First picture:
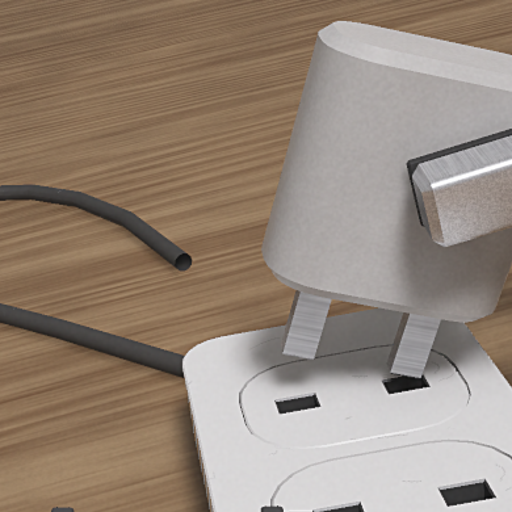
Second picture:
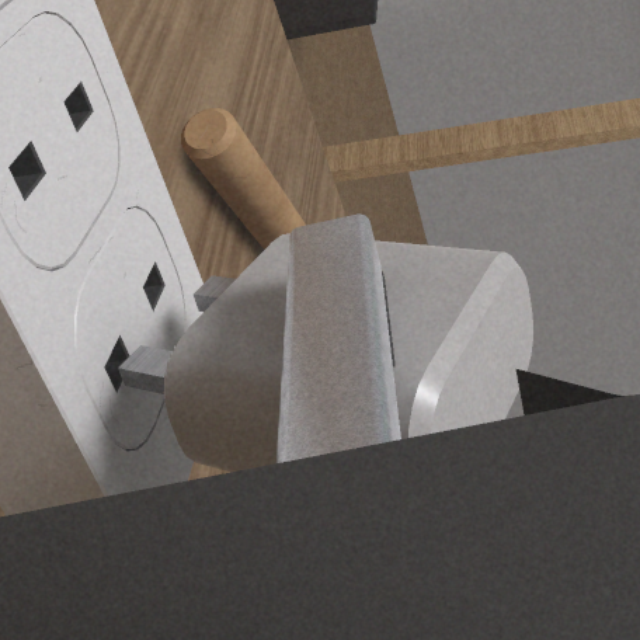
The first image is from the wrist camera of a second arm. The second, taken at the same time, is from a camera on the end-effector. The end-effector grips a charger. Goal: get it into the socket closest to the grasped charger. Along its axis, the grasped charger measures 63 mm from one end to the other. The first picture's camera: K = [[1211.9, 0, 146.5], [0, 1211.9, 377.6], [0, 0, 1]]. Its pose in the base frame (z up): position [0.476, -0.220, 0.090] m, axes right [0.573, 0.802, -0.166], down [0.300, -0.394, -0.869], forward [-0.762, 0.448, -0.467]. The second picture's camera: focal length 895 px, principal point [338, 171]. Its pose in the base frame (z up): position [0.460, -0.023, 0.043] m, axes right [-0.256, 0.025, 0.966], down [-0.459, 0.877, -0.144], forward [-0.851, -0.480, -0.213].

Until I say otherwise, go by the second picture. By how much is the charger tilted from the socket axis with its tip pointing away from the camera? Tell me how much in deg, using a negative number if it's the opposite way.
17

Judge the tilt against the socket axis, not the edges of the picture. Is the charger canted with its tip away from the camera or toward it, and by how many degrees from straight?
Tip away from the camera, 17°

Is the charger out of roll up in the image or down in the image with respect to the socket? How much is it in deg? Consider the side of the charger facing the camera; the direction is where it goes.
up, 4°

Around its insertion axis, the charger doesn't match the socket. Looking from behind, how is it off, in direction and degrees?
Clockwise by 4°

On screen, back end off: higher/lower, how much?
Lower, 12°

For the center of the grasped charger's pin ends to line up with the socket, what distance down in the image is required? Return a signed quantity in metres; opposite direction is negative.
-0.001

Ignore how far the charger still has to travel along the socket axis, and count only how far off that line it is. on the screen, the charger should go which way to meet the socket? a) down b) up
b
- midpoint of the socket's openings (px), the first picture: [351, 393]
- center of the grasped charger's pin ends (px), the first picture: [349, 363]
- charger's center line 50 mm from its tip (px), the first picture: [426, 121]
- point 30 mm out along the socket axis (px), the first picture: [337, 256]
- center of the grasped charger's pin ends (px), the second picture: [168, 327]
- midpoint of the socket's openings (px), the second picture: [137, 322]
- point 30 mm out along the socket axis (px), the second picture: [291, 304]
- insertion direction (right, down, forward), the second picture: [-0.97, 0.14, 0.21]
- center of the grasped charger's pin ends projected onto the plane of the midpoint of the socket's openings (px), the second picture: [139, 330]
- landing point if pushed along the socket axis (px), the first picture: [352, 389]
